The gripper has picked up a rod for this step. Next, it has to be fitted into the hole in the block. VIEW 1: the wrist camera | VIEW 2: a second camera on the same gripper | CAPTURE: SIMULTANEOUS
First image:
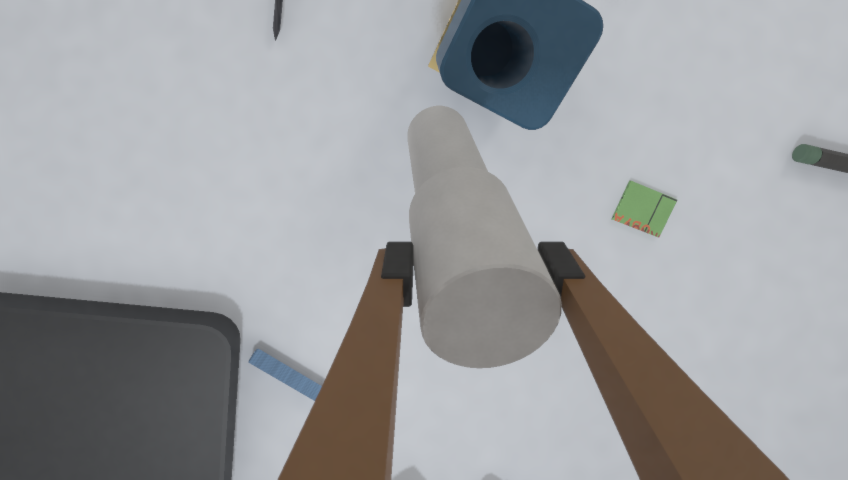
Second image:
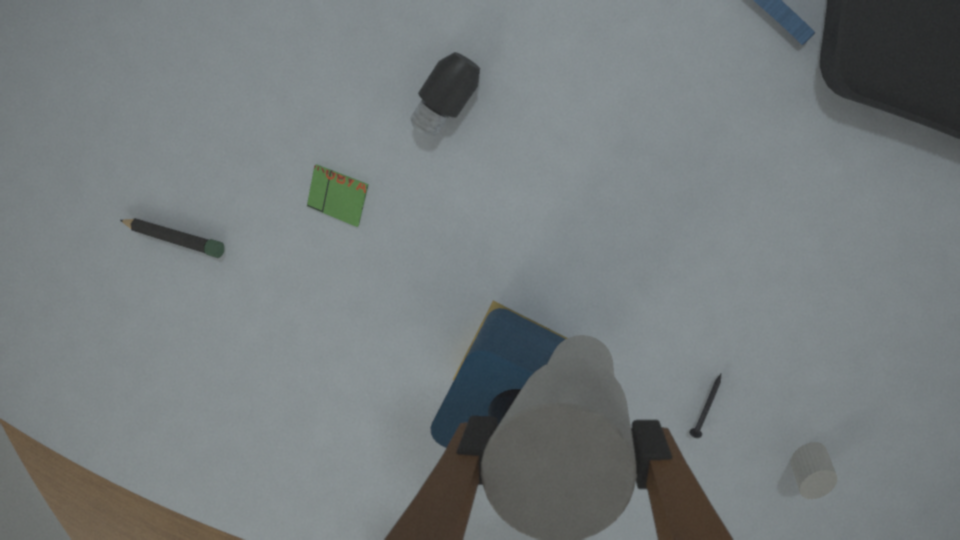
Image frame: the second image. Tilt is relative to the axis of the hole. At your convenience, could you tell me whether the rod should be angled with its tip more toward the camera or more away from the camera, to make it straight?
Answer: Toward

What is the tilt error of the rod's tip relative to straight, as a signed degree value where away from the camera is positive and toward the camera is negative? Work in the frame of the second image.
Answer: +9°

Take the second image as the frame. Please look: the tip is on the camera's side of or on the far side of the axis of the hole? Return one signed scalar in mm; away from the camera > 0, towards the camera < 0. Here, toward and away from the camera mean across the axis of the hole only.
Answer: -27.5

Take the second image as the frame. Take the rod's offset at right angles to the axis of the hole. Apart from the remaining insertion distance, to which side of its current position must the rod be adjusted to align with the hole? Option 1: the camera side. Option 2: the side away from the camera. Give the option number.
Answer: 2

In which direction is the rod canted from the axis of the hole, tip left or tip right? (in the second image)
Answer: right

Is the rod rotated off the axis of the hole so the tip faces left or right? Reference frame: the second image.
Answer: right

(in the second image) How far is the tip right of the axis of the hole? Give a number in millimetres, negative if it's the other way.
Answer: 23.4
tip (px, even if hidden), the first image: [437, 133]
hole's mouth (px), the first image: [503, 56]
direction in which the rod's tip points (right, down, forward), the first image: [-0.08, -0.56, 0.82]
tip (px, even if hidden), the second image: [582, 365]
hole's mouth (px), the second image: [516, 417]
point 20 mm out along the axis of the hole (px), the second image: [511, 441]
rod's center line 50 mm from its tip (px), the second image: [574, 403]
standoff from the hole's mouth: 9.4 mm
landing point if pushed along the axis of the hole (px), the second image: [581, 356]
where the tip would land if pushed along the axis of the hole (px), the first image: [436, 128]

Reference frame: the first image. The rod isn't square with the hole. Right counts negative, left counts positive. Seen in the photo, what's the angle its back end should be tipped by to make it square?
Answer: 5°

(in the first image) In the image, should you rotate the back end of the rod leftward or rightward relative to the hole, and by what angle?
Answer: Leftward, 5°
